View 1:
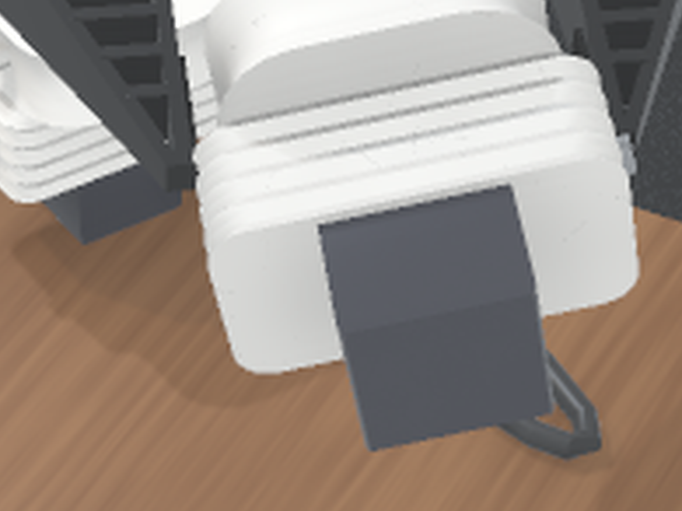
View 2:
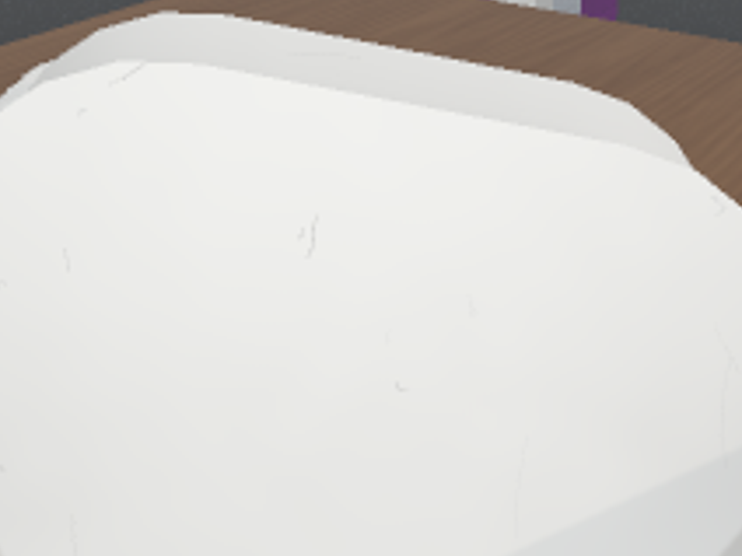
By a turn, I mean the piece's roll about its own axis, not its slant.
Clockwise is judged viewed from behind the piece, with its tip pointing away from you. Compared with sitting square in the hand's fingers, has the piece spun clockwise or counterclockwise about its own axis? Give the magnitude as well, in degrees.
11 deg clockwise
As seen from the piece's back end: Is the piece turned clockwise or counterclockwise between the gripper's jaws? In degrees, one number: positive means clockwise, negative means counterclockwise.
11
